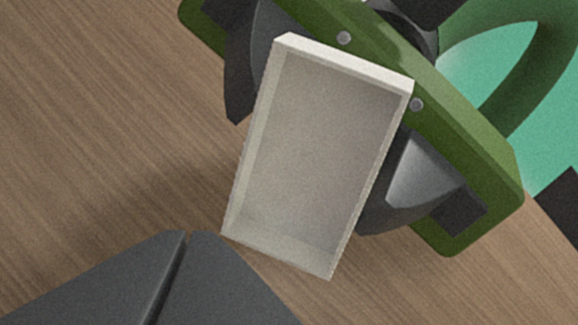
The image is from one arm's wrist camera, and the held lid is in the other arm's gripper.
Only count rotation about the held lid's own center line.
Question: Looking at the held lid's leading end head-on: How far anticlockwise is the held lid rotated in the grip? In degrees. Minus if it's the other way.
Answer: 22

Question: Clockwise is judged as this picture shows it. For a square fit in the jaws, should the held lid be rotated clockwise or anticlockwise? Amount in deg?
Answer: Clockwise, 22°
